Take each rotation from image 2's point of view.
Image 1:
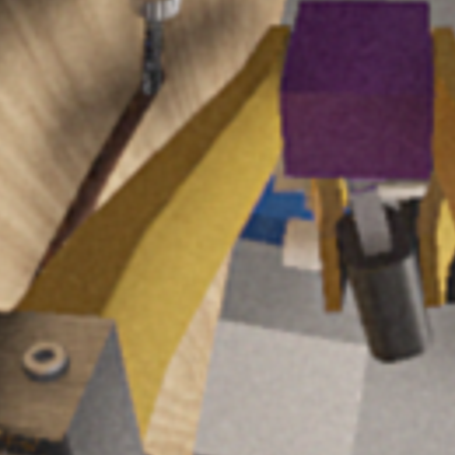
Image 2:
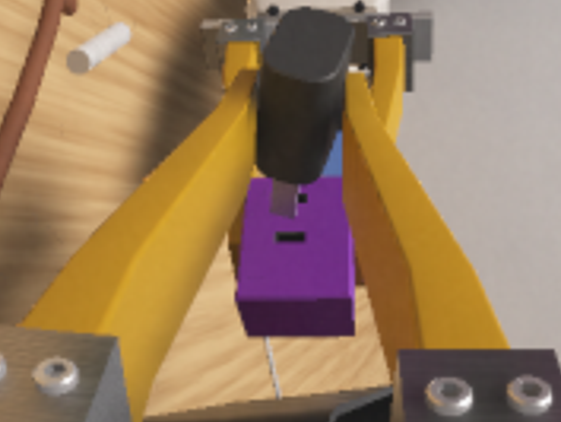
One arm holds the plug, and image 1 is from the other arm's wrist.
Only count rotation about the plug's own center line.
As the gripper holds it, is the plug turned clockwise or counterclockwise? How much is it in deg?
14° clockwise
